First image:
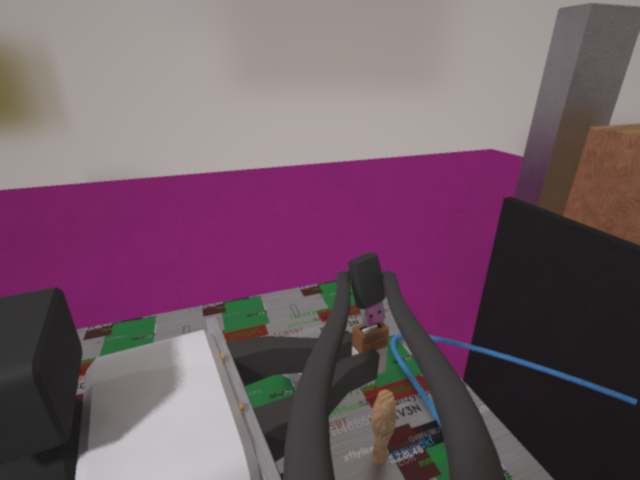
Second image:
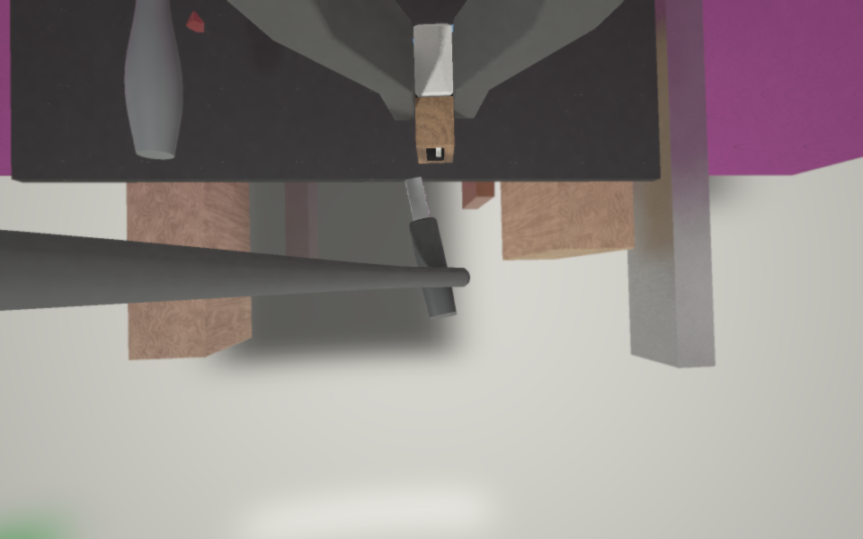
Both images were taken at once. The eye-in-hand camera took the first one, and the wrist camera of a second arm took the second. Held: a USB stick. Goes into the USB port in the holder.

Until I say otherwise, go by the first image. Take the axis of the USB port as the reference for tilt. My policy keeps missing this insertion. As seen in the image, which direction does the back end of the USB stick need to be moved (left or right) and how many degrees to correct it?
Right, 12 degrees

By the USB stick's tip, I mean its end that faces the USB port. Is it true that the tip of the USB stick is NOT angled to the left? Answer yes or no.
yes

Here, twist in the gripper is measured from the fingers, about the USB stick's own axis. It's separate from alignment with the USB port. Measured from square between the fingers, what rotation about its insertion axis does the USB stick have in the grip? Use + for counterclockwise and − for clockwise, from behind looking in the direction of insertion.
31°

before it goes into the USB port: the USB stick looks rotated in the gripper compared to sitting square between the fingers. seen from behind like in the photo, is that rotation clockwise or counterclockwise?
counterclockwise

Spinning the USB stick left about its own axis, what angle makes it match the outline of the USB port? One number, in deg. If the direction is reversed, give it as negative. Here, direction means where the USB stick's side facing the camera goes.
2

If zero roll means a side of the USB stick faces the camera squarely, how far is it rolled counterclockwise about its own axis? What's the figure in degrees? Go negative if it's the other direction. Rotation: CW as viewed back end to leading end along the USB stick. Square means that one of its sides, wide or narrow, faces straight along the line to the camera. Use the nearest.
31

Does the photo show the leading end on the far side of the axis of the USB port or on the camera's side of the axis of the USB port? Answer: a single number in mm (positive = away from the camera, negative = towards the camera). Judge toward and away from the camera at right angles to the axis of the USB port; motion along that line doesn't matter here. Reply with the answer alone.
-6

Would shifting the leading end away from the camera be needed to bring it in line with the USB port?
yes

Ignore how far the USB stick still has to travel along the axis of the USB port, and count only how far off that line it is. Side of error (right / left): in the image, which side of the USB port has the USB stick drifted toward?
Right

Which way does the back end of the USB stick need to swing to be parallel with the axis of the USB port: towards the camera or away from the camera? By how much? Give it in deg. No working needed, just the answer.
towards, 5°

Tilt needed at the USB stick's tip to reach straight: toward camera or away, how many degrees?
Away, 5°
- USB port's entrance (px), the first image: (370,327)
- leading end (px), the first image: (374,321)
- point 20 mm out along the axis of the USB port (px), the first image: (372,298)
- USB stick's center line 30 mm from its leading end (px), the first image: (365,271)
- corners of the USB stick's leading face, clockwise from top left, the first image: (363,324), (380,315), (386,318), (367,328)
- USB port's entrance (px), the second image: (435,154)
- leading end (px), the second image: (415,185)
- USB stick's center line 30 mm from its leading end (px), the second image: (438,289)
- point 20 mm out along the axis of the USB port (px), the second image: (437,224)
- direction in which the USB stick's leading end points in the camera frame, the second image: [-0.21, -0.96, 0.16]
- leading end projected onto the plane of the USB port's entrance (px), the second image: (414,153)
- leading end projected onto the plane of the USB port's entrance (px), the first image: (373,335)

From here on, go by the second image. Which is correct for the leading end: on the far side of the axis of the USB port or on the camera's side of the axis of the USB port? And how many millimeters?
camera's side, 2 mm

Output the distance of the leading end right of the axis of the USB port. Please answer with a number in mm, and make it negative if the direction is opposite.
-6

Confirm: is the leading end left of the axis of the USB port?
yes
